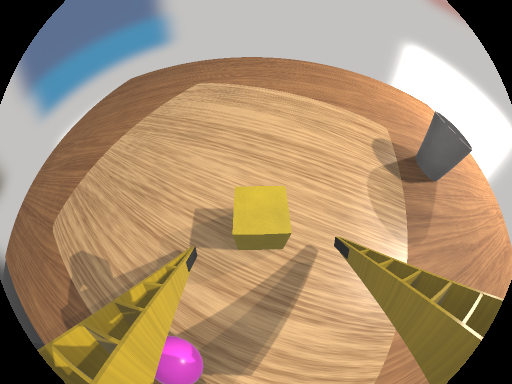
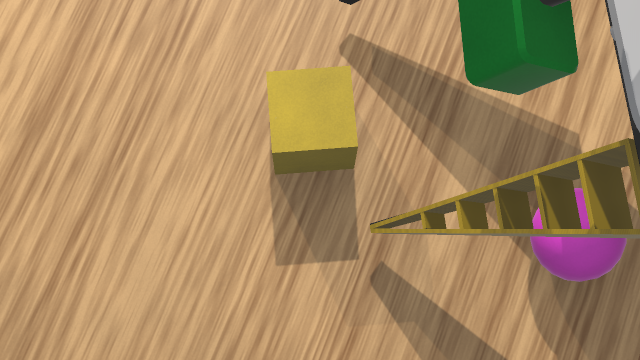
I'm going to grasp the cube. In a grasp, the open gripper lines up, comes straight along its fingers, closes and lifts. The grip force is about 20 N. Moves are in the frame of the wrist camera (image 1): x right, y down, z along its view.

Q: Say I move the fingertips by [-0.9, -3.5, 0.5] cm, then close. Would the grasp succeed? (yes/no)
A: yes
